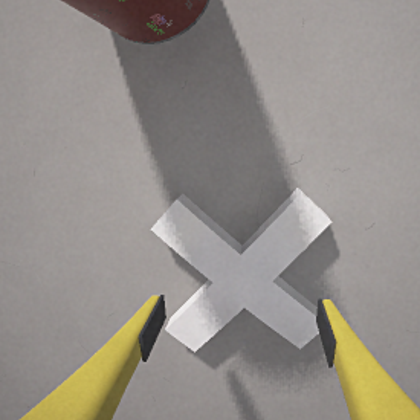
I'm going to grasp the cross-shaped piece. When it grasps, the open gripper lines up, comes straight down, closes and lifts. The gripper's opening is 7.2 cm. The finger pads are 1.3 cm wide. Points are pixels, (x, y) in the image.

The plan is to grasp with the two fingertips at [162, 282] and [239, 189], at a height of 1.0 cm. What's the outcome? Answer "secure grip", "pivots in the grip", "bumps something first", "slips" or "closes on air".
secure grip
